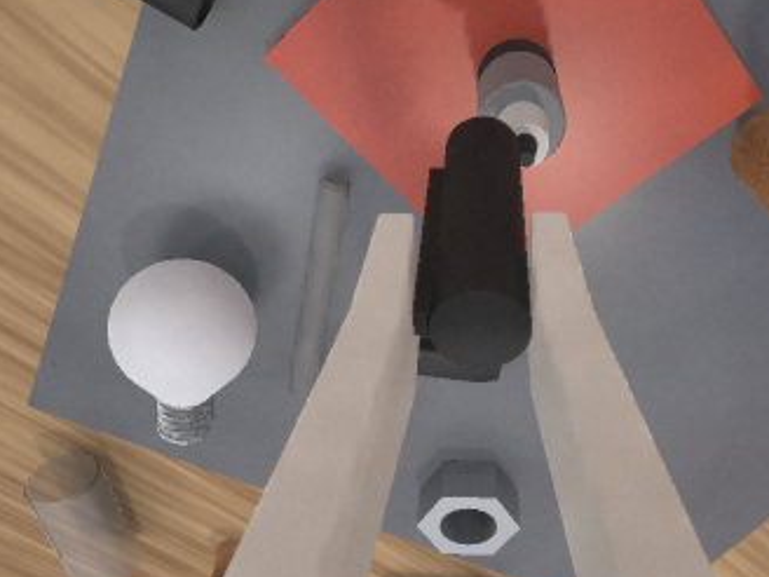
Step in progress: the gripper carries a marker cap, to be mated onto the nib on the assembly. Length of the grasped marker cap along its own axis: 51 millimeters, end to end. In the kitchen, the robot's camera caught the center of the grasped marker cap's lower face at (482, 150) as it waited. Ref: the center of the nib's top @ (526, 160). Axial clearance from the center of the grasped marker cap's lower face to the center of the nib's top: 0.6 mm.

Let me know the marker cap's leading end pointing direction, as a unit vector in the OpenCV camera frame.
[0.02, -0.64, 0.77]
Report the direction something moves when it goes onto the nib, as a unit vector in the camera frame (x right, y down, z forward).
[0.01, -0.59, 0.81]
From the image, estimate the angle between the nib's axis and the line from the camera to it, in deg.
25°
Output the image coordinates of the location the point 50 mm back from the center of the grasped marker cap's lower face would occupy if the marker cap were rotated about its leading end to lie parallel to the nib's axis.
(483, 305)
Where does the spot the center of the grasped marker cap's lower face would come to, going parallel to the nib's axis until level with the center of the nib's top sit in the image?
(482, 148)
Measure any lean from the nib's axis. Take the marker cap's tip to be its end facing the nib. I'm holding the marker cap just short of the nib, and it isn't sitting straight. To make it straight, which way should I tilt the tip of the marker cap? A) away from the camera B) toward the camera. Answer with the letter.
A
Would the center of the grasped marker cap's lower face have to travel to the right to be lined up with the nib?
yes
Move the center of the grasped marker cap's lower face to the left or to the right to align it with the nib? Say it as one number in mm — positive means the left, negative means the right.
-8.1
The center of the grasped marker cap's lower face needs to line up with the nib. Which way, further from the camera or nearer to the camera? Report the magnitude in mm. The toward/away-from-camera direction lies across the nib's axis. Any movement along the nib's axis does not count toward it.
further, 3.0 mm
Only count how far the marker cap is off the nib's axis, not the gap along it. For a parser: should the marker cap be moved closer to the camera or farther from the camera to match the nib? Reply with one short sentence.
It should be moved farther from the camera.
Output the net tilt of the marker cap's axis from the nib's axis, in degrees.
4°
